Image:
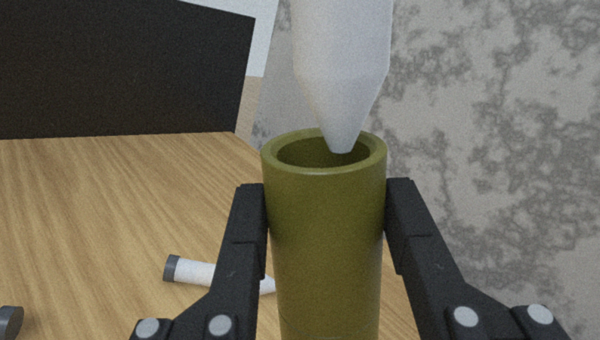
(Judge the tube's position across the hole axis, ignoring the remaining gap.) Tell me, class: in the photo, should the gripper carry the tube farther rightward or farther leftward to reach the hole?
It should carry it farther leftward.
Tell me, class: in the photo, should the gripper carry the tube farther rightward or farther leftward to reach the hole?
It should carry it farther leftward.
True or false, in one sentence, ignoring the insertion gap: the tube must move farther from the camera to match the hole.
True, it must move farther from the camera.
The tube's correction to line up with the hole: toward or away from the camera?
Away
